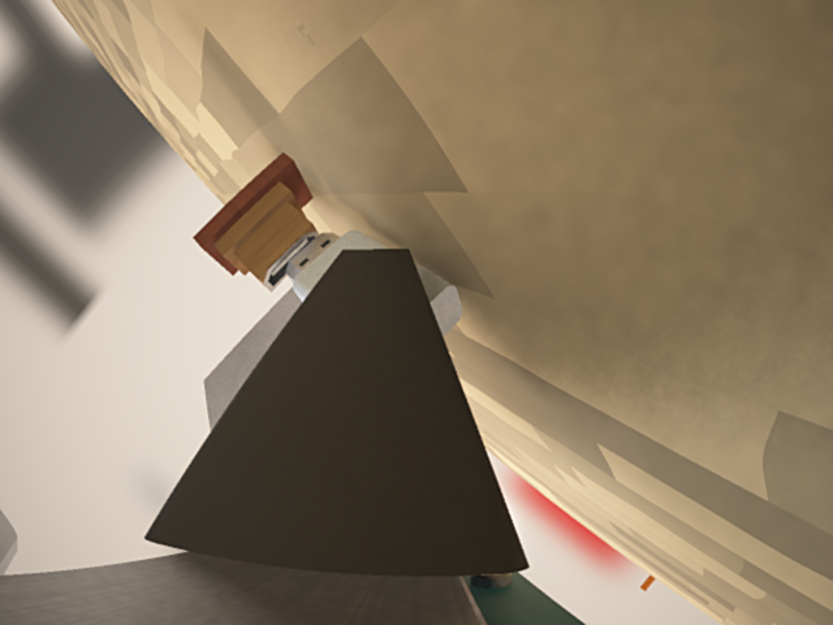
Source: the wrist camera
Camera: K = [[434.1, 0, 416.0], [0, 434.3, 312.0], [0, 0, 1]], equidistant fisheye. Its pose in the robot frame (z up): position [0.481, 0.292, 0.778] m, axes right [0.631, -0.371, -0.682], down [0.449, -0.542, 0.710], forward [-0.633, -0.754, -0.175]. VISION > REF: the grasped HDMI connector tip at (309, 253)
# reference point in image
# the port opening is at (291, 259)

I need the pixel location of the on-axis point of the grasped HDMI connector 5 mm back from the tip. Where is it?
(321, 261)
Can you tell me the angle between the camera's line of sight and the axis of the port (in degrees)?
57°
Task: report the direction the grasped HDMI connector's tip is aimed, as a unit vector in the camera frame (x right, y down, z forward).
[-0.67, -0.45, 0.59]
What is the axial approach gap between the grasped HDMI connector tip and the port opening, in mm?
2.2 mm
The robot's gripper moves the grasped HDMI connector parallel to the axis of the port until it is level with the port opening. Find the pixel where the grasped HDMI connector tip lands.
(303, 247)
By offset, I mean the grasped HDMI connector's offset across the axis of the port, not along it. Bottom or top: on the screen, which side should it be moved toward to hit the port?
bottom
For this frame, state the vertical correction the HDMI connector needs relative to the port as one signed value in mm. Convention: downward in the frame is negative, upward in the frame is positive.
-3.7 mm
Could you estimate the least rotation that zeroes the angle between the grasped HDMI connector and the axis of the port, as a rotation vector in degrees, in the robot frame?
[-1, -2, -21]
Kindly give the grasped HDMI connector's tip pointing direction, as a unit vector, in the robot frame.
[-1.00, 0.05, 0.04]
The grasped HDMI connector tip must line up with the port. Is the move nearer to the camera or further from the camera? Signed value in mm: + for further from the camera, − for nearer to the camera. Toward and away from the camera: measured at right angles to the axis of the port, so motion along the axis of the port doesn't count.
-0.2
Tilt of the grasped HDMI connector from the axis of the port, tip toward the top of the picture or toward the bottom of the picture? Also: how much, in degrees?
down, 4°
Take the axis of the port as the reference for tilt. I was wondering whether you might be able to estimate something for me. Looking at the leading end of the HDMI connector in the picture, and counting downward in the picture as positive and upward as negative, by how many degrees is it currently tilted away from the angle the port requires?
+4°
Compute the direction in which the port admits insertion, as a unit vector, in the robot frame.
[-0.91, 0.40, 0.00]
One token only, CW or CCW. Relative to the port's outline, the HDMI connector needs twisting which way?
CCW
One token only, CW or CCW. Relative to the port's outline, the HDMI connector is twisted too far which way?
CW
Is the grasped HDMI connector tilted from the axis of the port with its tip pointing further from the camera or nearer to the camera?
further
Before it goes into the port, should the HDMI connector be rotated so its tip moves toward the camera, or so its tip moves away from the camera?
It should be rotated so its tip moves toward the camera.
